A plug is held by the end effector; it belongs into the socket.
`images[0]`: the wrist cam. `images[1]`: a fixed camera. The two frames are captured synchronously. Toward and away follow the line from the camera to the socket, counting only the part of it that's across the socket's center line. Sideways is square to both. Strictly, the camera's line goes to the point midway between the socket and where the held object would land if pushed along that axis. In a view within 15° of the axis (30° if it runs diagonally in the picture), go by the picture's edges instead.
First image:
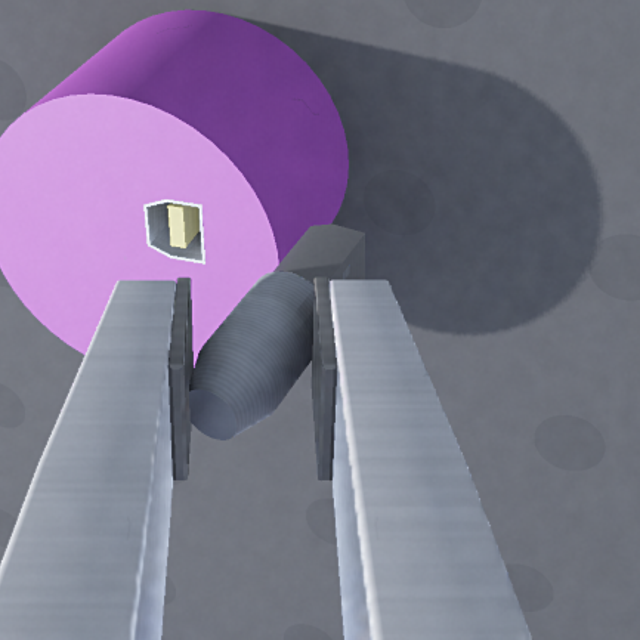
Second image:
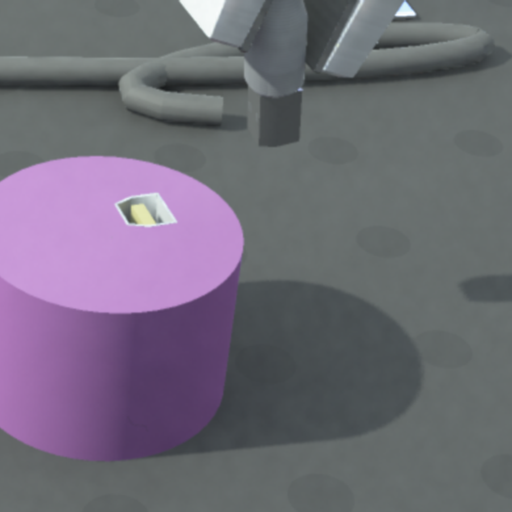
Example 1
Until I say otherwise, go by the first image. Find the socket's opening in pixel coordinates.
[174, 229]

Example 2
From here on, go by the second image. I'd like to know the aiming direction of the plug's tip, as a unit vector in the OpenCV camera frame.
[0.00, 0.70, 0.72]

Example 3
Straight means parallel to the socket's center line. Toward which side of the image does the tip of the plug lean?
Right

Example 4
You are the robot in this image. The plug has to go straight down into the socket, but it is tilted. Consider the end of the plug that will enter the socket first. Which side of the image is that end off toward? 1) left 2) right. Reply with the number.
2

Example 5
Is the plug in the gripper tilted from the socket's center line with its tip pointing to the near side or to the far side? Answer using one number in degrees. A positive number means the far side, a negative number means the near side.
8

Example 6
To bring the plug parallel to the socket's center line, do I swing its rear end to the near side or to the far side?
far side

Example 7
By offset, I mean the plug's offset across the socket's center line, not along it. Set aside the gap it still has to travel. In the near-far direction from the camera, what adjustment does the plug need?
Move it nearer the camera.

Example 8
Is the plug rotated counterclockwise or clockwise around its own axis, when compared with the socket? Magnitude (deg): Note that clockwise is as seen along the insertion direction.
2° clockwise

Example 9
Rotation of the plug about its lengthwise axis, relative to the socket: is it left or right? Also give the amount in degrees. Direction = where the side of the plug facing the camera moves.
2° left

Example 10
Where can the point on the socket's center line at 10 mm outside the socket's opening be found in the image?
[148, 162]

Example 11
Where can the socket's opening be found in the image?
[144, 211]

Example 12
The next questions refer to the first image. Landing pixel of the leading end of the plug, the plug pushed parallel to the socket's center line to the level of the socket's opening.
[357, 218]

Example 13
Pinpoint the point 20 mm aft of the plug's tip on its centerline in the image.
[261, 349]

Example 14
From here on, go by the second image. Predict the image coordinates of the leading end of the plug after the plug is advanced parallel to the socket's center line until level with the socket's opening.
[266, 172]

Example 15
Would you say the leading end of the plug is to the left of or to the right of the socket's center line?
right

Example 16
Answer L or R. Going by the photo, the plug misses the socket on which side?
R

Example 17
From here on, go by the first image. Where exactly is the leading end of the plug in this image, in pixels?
[338, 250]

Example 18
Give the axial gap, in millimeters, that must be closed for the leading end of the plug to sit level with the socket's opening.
8 mm

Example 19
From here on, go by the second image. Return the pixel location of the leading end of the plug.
[271, 133]

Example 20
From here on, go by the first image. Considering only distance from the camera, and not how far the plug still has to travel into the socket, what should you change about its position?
Move it farther from the camera

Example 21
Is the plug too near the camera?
Yes
